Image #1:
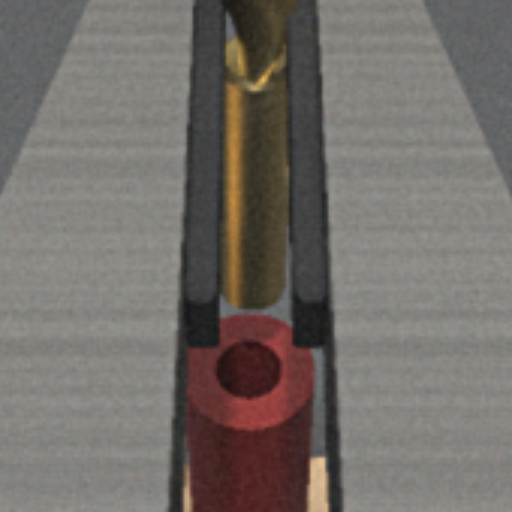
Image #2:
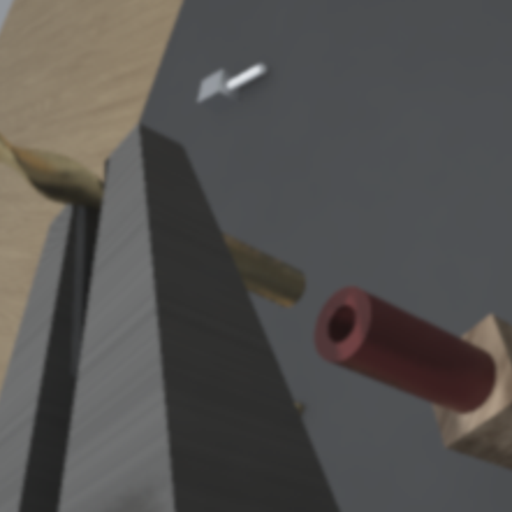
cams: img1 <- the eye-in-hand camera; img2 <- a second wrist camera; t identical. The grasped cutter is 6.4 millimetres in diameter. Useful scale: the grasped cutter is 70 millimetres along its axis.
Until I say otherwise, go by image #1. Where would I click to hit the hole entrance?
(248, 369)
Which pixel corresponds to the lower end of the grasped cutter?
(252, 286)
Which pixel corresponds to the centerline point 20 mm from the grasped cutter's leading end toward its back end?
(254, 150)
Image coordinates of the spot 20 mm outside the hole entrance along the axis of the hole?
(248, 248)
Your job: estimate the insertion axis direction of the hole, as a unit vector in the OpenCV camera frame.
[0.00, 0.70, 0.72]
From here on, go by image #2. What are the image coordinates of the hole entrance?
(341, 323)
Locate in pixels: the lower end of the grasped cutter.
(294, 289)
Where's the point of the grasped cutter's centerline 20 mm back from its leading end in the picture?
(196, 243)
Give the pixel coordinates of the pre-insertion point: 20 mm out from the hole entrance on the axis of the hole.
(250, 283)
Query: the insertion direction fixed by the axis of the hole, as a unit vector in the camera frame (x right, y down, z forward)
[0.84, 0.38, 0.39]
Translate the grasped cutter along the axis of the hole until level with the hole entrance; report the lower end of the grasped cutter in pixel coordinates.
(340, 310)
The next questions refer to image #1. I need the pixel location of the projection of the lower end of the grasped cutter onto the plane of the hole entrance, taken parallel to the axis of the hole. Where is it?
(252, 347)
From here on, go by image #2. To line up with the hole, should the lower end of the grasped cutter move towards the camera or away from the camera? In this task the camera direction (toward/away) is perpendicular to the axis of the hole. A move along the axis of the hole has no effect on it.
towards
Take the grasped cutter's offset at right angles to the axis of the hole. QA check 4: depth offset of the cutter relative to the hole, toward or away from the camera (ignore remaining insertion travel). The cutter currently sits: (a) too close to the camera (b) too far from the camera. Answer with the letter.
b
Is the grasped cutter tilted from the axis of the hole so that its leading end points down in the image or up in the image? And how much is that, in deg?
0°
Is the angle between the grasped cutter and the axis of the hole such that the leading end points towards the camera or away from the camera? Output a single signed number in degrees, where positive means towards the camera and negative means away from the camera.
0
